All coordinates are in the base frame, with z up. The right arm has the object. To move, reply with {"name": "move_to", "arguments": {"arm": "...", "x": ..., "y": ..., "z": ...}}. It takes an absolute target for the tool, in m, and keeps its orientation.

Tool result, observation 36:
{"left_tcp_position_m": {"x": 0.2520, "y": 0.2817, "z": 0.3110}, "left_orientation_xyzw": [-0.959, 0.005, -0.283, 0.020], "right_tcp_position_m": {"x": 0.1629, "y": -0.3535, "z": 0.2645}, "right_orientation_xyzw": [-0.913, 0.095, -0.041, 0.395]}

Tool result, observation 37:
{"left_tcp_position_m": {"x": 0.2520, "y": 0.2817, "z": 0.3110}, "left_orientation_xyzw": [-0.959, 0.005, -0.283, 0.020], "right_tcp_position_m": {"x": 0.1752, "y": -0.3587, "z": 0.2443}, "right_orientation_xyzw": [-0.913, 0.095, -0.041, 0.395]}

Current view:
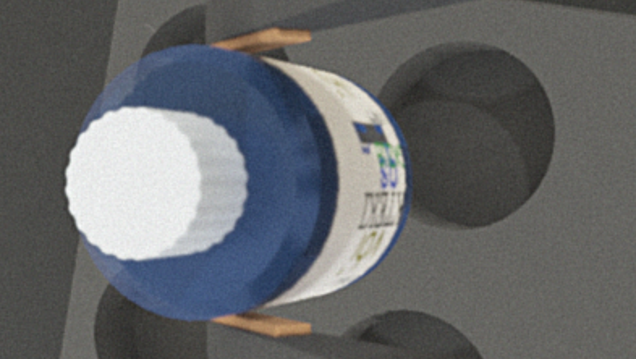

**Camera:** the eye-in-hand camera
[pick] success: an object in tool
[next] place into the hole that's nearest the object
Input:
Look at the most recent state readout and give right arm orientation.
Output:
[-0.913, 0.095, -0.041, 0.395]
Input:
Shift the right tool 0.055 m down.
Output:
{"name": "move_to", "arguments": {"arm": "right", "x": 0.1752, "y": -0.3587, "z": 0.1893}}
